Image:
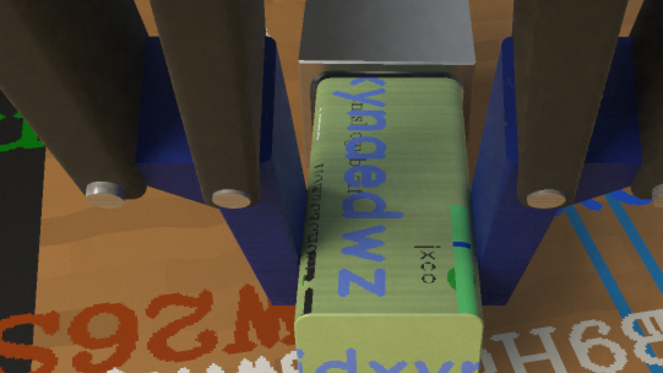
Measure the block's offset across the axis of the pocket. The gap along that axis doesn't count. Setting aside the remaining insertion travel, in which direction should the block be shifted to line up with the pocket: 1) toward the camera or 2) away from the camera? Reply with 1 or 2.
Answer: 2

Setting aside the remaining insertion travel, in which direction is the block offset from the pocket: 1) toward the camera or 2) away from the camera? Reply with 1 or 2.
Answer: 1

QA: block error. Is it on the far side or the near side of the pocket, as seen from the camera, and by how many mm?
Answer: Near side, 6 mm
